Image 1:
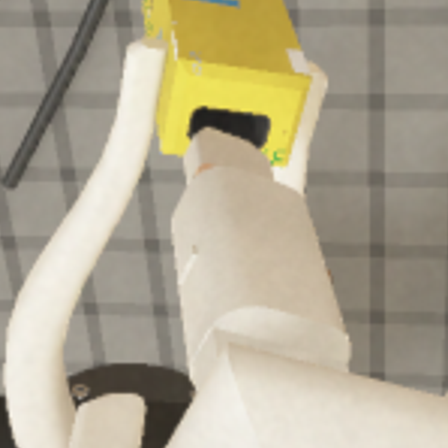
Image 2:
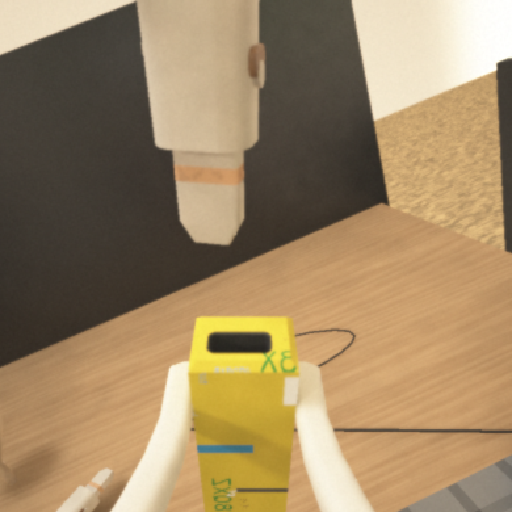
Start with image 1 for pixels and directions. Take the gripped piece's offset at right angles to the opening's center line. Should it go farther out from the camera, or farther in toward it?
Farther out from the camera, 11.4 mm.

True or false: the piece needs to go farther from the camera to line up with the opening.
True

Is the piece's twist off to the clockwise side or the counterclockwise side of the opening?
clockwise

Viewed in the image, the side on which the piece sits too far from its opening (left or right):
Left
